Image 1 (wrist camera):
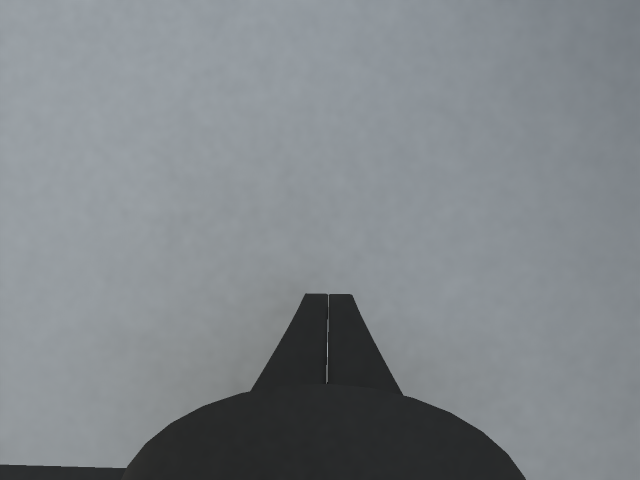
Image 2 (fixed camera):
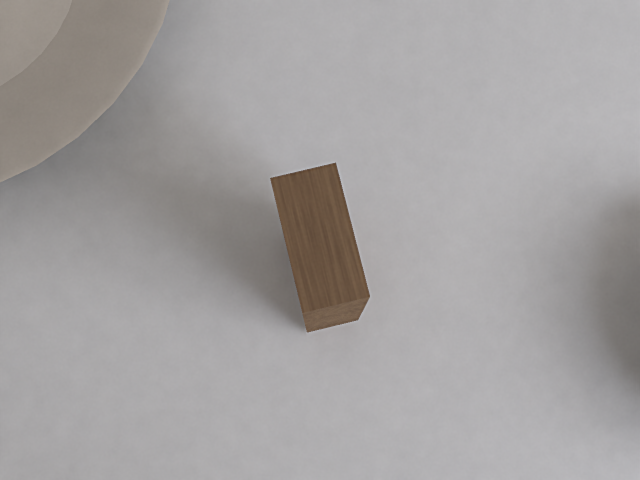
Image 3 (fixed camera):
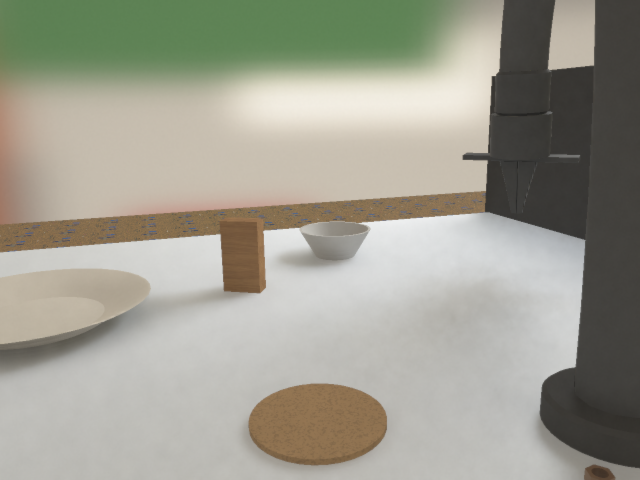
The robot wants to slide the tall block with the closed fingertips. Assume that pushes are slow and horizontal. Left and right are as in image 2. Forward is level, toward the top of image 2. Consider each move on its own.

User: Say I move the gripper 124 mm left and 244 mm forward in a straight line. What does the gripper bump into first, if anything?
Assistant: Nothing

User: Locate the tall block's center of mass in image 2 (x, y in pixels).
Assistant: [319, 258]

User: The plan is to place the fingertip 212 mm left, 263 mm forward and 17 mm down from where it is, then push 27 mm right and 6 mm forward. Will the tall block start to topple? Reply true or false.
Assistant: true
